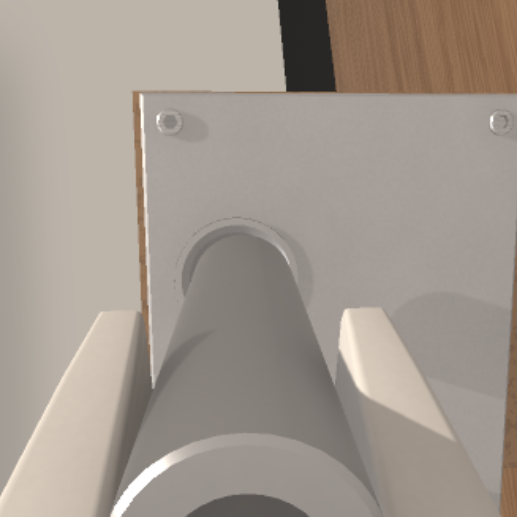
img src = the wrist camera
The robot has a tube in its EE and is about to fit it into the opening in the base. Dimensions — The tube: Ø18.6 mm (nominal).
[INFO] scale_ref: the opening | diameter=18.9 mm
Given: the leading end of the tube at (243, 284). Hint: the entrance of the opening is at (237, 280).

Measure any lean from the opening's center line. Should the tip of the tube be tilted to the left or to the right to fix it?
The tip should be tilted to the left.
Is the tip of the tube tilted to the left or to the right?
The tip is tilted to the right.
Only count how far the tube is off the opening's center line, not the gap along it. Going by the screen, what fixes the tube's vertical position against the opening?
Bring it lower
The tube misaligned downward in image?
No
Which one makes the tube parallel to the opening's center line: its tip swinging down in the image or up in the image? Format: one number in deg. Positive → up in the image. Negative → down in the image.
-1
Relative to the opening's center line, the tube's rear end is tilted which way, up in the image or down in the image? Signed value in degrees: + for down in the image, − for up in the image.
1
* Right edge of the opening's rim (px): (283, 279)
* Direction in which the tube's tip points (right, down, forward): [-0.05, -0.22, 0.97]
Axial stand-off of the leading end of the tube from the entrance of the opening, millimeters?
Unclear from nearly end-on: about 0 to 15 mm. A look from the side would help.
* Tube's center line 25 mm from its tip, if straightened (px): (259, 311)
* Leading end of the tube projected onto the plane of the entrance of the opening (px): (237, 274)
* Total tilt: 6°
